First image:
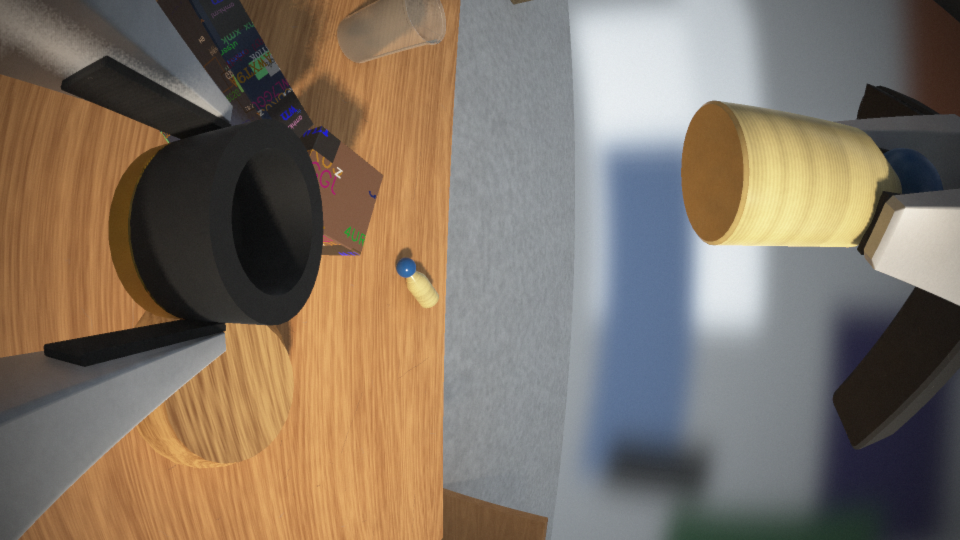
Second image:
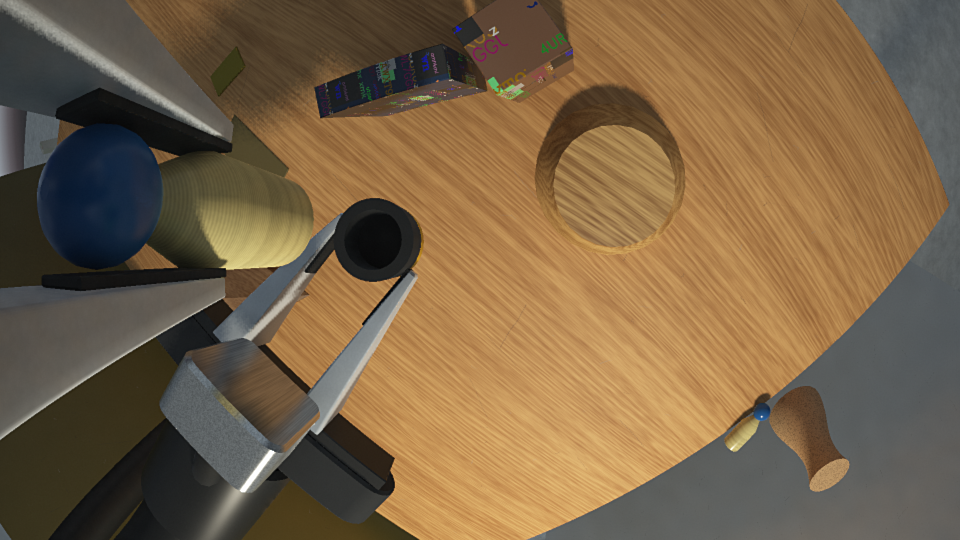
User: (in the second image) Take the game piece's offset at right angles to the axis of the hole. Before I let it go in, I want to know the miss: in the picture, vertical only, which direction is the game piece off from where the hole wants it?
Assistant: Up

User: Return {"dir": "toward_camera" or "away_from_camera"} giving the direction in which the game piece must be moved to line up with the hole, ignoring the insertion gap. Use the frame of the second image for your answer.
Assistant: {"dir": "toward_camera"}
